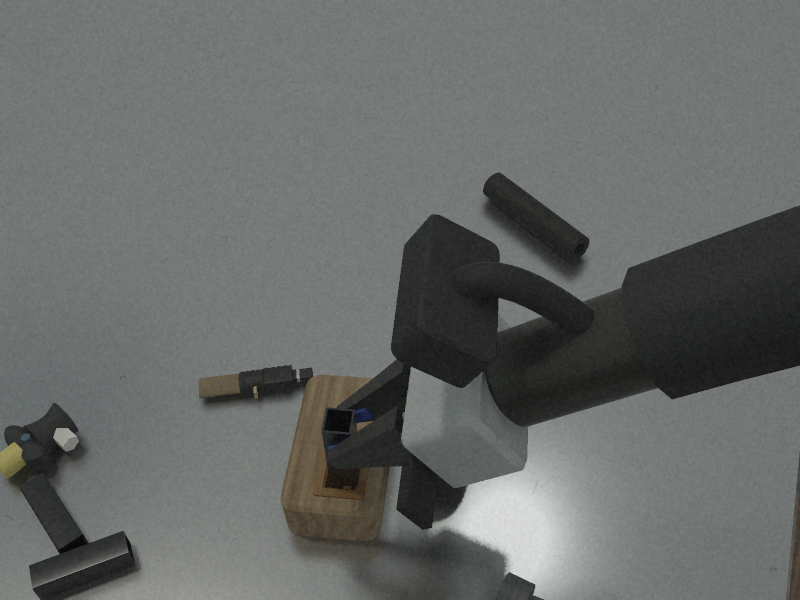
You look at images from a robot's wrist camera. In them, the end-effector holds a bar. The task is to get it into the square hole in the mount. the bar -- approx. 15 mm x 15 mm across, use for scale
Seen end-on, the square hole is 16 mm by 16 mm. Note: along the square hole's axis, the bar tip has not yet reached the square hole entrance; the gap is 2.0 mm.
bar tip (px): [345, 473]
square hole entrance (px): [341, 474]
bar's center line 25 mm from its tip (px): [342, 448]
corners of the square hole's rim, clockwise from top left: [329, 460], [358, 462], [354, 488], [324, 486]
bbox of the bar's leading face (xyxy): [329, 460, 361, 487]
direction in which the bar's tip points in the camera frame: [0.03, 0.66, 0.75]
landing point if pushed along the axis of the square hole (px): [346, 475]
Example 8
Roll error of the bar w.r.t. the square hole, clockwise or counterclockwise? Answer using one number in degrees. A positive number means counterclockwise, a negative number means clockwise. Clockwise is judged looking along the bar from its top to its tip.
0.0
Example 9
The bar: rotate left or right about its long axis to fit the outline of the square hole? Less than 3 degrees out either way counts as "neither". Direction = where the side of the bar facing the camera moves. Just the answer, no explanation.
neither
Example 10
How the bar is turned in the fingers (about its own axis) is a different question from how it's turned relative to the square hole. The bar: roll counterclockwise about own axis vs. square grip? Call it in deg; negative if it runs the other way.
0.0
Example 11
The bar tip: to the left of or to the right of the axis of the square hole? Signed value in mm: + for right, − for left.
+2.1
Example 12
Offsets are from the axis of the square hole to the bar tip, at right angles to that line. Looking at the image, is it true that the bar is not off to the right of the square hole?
No
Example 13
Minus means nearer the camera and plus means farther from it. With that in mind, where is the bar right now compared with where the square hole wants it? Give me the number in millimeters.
-1.2 mm
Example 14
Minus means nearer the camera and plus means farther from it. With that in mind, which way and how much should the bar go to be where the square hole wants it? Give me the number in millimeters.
+1.2 mm
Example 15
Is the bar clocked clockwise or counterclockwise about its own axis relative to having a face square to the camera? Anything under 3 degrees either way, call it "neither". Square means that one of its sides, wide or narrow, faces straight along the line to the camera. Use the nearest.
clockwise
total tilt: 0.6 degrees
